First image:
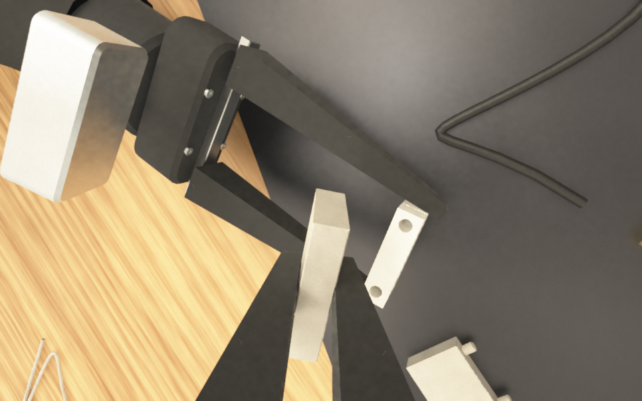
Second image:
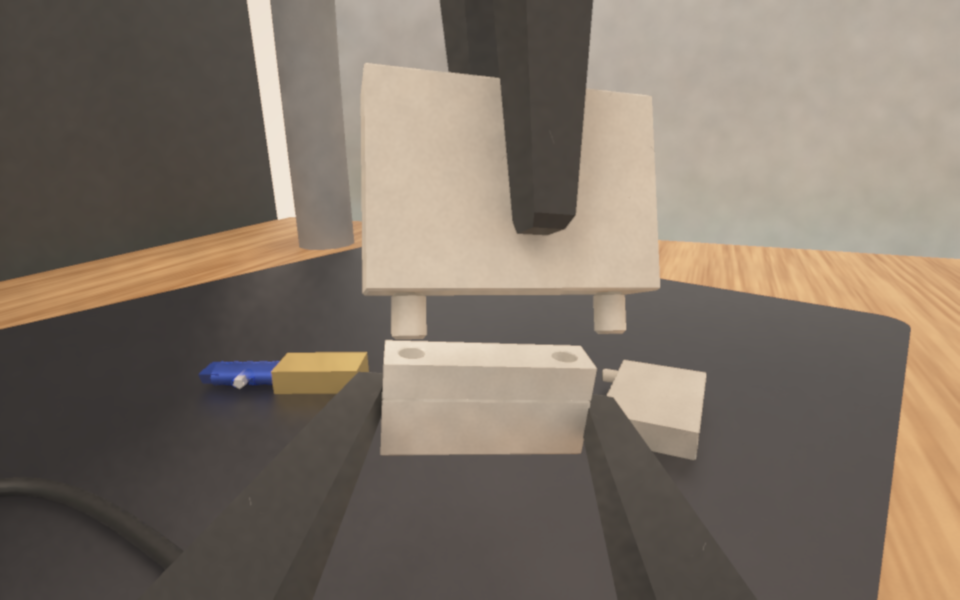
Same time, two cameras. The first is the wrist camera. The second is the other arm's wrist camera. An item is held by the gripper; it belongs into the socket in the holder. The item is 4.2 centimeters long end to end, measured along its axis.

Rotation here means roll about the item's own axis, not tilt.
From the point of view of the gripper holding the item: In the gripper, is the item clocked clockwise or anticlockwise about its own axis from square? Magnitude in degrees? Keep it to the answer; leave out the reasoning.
clockwise, 6 degrees
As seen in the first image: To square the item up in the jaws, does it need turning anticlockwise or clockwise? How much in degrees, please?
anticlockwise, 6 degrees
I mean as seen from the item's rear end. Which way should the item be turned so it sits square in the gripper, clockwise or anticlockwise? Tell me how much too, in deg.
anticlockwise, 6 degrees
